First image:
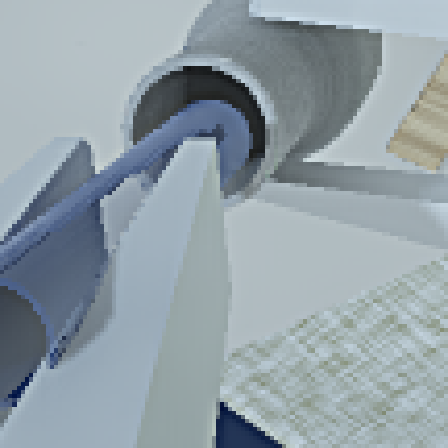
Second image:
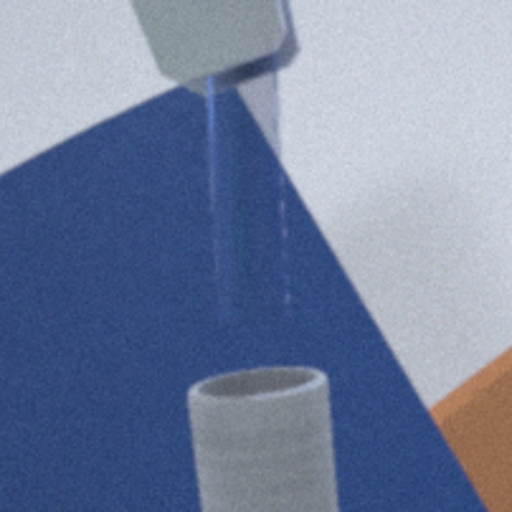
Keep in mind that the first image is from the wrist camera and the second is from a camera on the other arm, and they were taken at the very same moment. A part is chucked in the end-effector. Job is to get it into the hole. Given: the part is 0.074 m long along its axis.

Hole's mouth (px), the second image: (257, 382)
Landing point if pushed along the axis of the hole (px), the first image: (225, 126)
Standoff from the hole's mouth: 8.8 mm
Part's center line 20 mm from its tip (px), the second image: (245, 161)
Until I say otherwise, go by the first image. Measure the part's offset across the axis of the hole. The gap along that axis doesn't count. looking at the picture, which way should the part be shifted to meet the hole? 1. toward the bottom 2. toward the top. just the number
1
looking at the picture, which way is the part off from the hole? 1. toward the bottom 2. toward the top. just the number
2
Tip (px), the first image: (210, 139)
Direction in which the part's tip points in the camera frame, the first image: [-0.03, -0.23, 0.97]
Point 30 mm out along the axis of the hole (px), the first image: (137, 189)
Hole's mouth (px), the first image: (198, 135)
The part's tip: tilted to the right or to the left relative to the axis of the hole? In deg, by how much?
0°
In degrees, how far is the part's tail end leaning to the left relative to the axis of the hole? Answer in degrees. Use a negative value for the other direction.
0
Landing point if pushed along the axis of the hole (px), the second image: (260, 386)
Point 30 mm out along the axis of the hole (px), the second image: (241, 153)
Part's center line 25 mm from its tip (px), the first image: (158, 186)
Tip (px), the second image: (254, 319)
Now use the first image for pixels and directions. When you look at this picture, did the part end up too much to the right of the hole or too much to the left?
right
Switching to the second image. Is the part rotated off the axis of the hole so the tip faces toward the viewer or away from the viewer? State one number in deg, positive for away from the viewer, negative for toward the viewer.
0
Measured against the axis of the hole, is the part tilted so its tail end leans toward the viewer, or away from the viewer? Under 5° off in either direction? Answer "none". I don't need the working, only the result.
none
